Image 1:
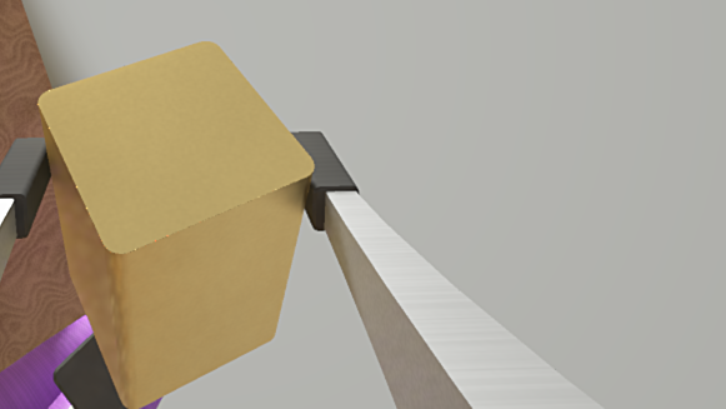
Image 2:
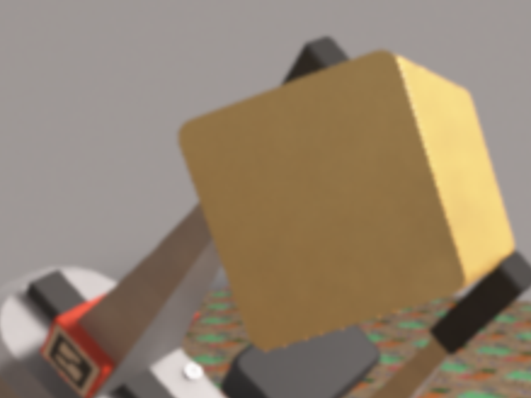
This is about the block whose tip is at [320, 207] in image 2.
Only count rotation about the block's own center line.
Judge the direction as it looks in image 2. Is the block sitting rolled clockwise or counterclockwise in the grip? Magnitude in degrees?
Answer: 25 deg clockwise
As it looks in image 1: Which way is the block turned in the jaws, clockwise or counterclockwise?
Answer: Counterclockwise
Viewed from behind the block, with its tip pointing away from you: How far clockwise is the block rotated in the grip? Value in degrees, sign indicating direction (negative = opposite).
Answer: -25
